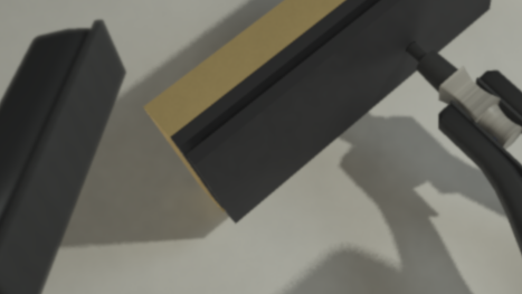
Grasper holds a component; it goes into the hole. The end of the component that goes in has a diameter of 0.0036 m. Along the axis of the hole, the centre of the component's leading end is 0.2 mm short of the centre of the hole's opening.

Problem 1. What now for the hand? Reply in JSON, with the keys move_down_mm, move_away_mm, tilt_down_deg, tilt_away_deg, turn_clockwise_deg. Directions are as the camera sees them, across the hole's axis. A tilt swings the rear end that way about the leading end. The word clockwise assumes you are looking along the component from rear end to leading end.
{"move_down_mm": 0.0, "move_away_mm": 0.1, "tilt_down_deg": 0, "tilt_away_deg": 0, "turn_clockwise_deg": 0}
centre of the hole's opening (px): [410, 46]
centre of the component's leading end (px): [411, 47]
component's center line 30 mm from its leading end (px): [487, 116]
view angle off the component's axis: 69 degrees
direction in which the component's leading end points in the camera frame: [-0.69, -0.65, 0.32]
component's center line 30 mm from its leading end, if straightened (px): [486, 116]
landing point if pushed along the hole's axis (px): [410, 46]
